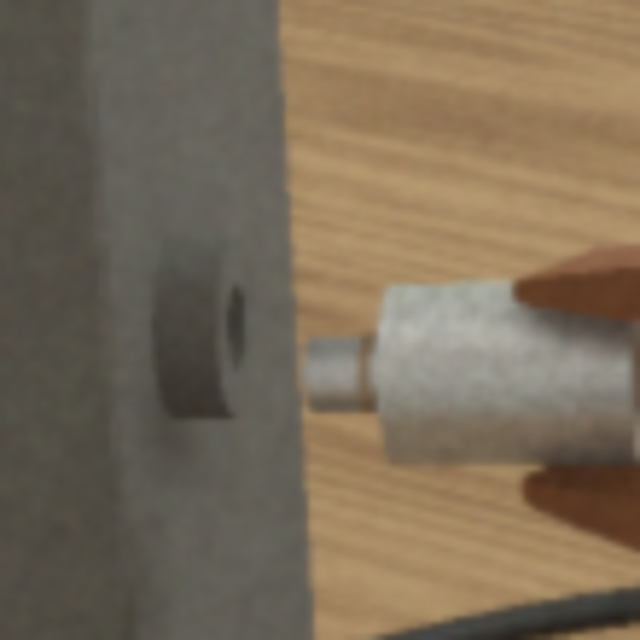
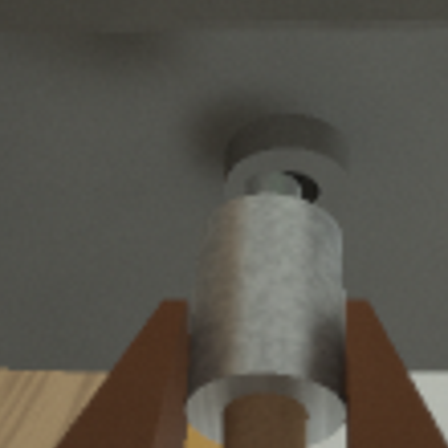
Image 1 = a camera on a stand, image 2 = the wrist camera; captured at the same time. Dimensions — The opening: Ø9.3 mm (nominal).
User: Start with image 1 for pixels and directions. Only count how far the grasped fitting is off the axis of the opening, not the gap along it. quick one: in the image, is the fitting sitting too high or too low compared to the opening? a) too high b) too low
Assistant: b
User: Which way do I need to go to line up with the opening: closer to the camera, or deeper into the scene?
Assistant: Deeper into the scene.
